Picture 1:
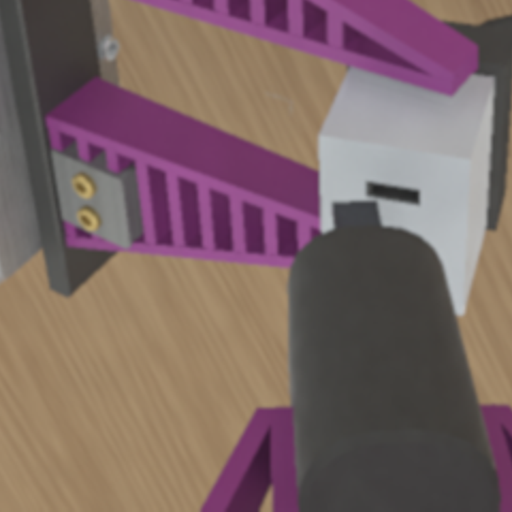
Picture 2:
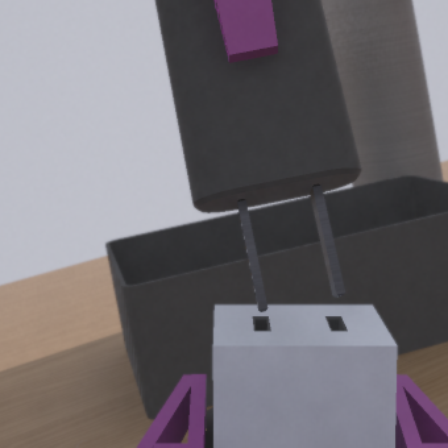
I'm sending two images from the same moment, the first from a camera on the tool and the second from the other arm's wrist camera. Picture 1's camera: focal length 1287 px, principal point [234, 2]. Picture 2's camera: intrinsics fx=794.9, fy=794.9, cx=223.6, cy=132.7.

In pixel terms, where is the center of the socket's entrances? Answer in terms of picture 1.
[392, 227]
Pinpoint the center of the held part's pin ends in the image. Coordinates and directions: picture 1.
[353, 244]
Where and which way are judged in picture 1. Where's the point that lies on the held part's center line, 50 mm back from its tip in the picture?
[391, 500]
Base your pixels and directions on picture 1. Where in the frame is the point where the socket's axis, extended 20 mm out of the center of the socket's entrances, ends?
[357, 328]
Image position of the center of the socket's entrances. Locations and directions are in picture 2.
[298, 323]
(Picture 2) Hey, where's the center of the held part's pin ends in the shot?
[301, 304]
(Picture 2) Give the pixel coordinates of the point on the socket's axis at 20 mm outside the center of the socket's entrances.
[299, 207]
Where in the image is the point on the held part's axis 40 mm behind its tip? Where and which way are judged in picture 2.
[252, 75]
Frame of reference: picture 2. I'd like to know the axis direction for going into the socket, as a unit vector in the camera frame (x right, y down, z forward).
[0.00, 1.00, 0.09]
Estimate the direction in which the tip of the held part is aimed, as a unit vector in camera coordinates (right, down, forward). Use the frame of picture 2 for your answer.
[0.19, 0.95, -0.24]
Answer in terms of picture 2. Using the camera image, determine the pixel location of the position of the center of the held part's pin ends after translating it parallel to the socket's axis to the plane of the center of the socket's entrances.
[301, 332]
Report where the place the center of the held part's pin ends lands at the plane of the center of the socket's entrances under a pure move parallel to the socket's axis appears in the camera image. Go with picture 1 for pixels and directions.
[362, 222]
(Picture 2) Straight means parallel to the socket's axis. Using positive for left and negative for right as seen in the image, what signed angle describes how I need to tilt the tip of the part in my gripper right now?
13°
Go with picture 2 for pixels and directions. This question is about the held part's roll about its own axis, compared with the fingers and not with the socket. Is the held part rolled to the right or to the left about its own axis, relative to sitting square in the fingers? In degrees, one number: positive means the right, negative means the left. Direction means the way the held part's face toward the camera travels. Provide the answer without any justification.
0
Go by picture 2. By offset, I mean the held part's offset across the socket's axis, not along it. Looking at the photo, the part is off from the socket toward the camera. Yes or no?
Yes
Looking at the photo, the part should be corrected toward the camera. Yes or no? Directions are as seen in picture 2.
No
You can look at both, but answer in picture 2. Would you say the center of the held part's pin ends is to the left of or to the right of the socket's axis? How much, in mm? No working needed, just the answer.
Right, 0.4 mm
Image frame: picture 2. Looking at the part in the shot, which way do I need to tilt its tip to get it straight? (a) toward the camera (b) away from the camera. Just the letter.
b
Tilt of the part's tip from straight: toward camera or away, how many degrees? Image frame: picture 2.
Toward, 18°
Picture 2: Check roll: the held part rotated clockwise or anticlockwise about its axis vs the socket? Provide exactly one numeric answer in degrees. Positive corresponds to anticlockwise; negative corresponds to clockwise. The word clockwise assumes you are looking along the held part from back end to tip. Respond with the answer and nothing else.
0
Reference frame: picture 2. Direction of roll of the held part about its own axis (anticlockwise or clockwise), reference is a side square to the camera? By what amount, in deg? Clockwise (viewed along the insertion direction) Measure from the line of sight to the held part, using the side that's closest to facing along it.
Anticlockwise, 4°
